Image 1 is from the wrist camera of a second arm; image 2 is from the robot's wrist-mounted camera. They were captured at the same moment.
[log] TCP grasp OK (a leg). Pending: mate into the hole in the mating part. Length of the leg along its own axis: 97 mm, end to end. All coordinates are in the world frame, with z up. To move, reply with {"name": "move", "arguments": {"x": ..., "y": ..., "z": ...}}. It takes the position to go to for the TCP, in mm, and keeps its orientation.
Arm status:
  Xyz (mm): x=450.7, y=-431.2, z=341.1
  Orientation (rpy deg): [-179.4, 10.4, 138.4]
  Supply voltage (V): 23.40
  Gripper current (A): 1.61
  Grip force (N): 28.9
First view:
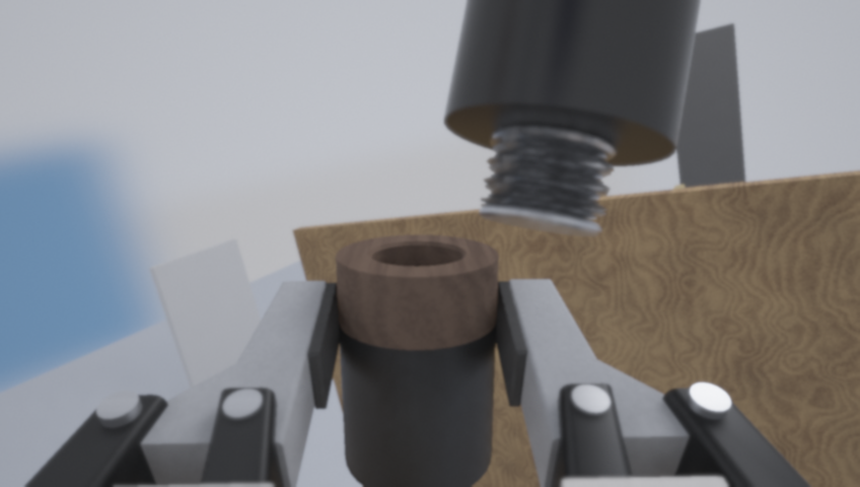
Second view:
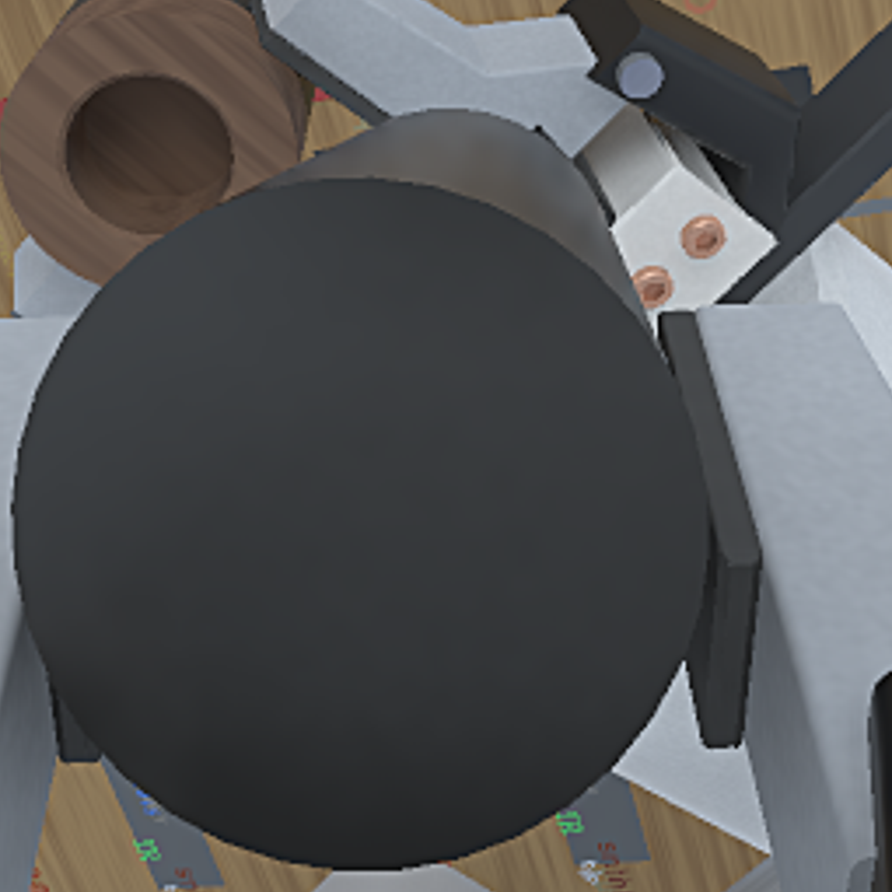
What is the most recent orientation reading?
[-179.4, 10.4, 138.4]

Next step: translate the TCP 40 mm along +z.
{"name": "move", "arguments": {"x": 450.7, "y": -431.2, "z": 381.1}}
